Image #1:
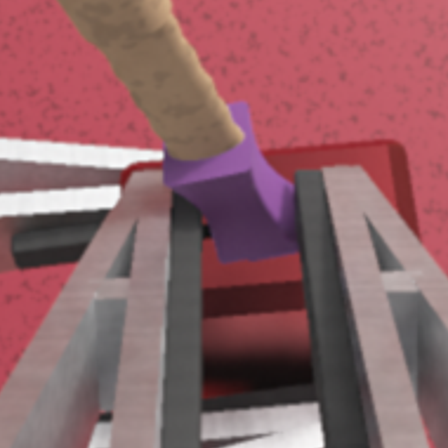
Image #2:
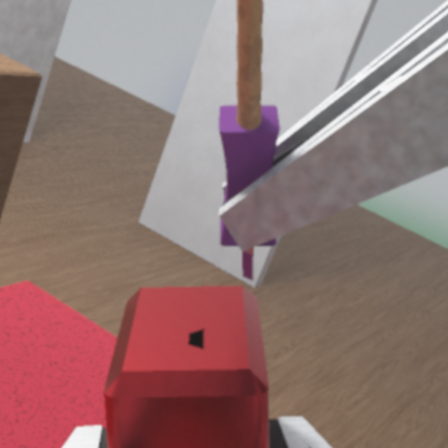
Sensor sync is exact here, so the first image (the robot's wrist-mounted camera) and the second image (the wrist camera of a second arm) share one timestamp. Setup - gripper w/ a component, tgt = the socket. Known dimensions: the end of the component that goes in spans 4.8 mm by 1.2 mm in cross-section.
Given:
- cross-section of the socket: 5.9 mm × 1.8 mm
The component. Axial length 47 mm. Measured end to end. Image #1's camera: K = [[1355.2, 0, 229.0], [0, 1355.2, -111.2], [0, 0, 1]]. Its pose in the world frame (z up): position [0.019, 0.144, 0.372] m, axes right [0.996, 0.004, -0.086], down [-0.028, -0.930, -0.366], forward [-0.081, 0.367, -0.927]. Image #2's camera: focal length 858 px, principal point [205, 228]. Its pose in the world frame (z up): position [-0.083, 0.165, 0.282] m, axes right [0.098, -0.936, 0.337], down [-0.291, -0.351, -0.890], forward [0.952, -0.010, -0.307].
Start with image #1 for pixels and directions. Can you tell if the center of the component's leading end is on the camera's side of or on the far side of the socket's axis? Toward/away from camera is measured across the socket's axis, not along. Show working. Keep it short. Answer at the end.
Image #1: tip at [275, 251], socket at [220, 230]
Image #2: tip at [247, 270], socket at [196, 338]
Let g be the gap along the axis, d the offset away from image #1's camera, and s the offset to the right in image #1
s ≈ 4.7 mm
In image #1 it looks -2.7 mm out along the axis: 0.49 g + 0.87 d - 0.03 s = -2.7
In image #2 it looks 7.9 mm out along the axis: 0.91 g - 0.01 d + 0.41 s = 7.9
Solving: g = 6.5 mm, d = -6.6 mm
Answer: Camera's side
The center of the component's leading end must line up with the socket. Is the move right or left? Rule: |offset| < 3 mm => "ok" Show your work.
Tip at [275, 251], socket at [220, 230]
Gap along the axis ≈ 6.4 mm
Pushed straight in, it lands at [278, 284]
Its miss has a component of 49.8 px right
Scale that way ≈ 10.6 px/mm
Offset = 49.8 / 10.6 = 4.7 mm
Answer: Left
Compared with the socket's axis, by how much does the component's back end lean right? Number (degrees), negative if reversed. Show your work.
Tip at [275, 251]
30 mm back along its center line: [160, 71]
If it were straight, that would be at [252, 53]
The difference has a component of 94.5 px left
At about 13.64 px/mm, that's 94.5 / 13.64 = 6.9 mm
Its back end leans asin(6.9 / 30) = 13° that way, so its tip points right
Answer: -13
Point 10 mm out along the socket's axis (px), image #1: [211, 175]
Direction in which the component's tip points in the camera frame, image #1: [0.31, 0.63, 0.71]
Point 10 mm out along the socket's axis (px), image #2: [193, 256]
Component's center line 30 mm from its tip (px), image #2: [249, 20]
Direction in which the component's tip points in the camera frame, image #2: [0.02, 0.86, 0.50]
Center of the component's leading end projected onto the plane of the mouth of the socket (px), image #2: [247, 320]
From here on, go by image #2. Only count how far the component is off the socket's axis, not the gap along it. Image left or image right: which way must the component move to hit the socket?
Image left
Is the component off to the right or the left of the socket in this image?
The right
